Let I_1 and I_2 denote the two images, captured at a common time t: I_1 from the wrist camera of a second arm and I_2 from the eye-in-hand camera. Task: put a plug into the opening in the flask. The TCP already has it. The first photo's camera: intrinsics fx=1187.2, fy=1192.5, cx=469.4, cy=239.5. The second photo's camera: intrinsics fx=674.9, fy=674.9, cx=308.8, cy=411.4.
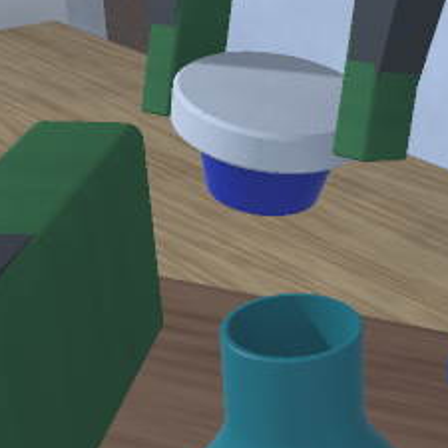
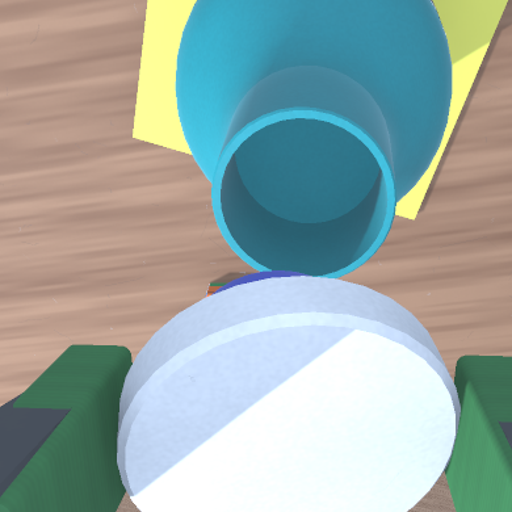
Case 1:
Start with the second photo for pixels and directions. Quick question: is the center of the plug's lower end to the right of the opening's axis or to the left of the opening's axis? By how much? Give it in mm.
left, 2.7 mm

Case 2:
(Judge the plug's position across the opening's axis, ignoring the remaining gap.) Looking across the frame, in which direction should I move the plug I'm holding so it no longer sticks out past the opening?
To the right.

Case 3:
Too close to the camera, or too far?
Too far.
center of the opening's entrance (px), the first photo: (292, 325)
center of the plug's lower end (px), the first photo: (263, 187)
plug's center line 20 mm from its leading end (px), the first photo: (272, 109)
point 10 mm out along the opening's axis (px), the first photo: (290, 289)
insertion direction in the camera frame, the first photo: [-0.03, 0.91, 0.42]
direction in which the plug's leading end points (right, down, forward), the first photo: [-0.20, 0.85, 0.50]
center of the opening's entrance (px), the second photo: (303, 204)
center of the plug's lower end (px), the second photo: (272, 344)
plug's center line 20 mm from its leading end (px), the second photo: (290, 435)
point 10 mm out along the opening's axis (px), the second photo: (301, 229)
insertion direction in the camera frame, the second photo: [0.03, -0.67, 0.74]
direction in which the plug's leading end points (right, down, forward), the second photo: [-0.16, -0.68, 0.72]
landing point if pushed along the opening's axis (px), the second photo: (287, 228)
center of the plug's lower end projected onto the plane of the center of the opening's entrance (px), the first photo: (269, 330)

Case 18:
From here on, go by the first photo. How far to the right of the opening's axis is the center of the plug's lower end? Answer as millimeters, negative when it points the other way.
-5.6
